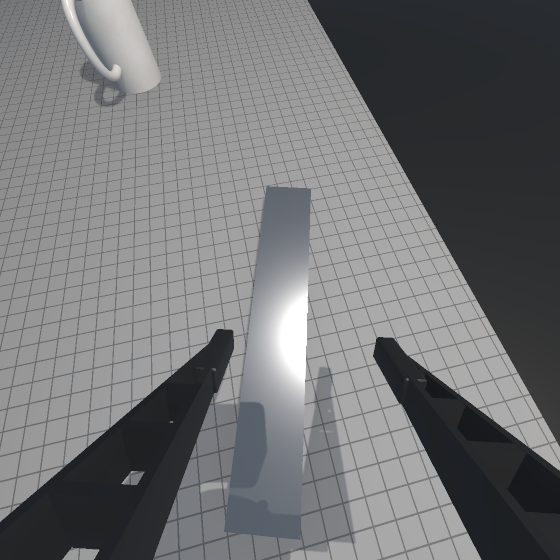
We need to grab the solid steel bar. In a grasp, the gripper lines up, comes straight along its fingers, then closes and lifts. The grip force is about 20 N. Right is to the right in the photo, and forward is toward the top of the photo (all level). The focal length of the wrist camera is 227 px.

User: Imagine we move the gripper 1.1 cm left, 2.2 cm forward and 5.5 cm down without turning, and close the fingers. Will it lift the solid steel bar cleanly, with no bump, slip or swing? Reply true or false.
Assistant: false

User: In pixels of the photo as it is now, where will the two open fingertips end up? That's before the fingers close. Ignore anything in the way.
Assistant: (236, 318) and (327, 323)

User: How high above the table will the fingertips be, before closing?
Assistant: 2.2 cm

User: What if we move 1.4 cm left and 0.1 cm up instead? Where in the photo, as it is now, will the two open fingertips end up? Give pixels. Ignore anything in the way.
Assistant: (204, 339) and (345, 346)

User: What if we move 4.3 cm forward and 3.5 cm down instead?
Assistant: (248, 282) and (345, 287)

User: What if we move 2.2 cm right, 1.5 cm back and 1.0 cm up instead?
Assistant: (278, 372) and (442, 381)

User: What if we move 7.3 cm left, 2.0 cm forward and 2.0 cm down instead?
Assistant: (123, 310) and (234, 316)
